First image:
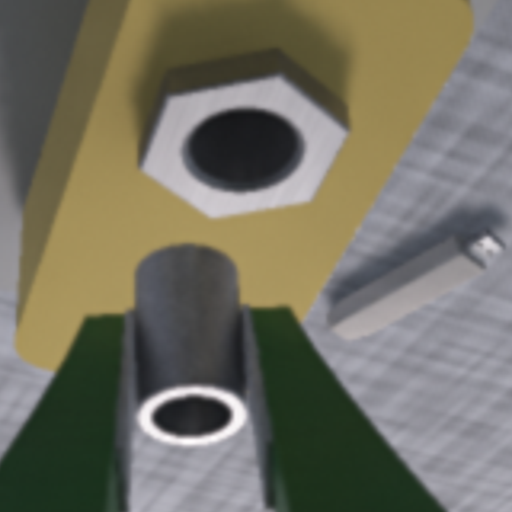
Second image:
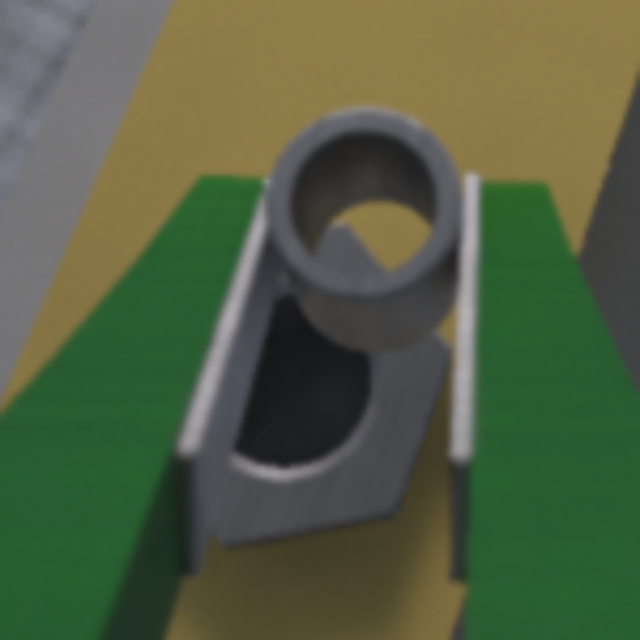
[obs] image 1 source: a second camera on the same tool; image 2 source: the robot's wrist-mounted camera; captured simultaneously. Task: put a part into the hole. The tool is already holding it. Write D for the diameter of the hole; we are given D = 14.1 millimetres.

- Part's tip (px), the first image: (185, 276)
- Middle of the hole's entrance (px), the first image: (243, 151)
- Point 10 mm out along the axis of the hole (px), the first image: (247, 210)
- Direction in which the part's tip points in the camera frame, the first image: [-0.03, -0.80, 0.61]
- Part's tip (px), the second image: (378, 265)
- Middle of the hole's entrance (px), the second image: (285, 378)
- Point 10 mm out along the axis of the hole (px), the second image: (275, 361)
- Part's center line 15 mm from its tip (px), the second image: (368, 221)
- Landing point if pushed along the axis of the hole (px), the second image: (384, 298)
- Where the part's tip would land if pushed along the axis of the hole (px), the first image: (183, 188)

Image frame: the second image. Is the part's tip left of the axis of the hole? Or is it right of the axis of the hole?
Right

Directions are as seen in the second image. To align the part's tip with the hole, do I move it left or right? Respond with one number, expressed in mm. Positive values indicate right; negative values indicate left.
-8.0

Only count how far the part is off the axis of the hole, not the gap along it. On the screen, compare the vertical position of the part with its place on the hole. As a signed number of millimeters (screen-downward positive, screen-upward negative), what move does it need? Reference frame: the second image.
+6.6 mm

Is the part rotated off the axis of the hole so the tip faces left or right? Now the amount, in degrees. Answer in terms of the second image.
1° right

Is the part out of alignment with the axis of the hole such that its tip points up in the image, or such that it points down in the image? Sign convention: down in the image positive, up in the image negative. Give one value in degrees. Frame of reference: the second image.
1
